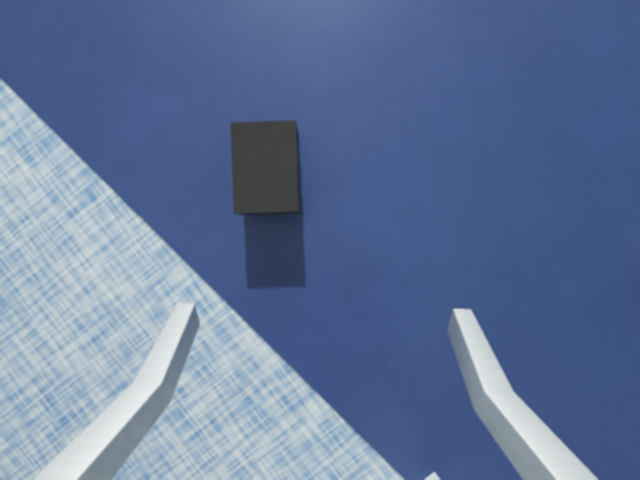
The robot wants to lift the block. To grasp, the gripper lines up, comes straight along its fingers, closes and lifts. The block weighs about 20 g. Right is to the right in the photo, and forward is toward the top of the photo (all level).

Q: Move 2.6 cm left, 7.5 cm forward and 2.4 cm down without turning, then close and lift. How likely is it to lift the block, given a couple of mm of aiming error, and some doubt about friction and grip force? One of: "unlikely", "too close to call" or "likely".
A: unlikely

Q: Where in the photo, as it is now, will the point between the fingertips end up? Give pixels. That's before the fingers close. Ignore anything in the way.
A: [261, 122]

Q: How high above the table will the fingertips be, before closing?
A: 2.8 cm

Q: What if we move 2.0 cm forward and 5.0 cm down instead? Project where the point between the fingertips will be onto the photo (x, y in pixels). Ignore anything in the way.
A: [323, 252]

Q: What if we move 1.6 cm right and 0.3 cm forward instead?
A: [370, 307]
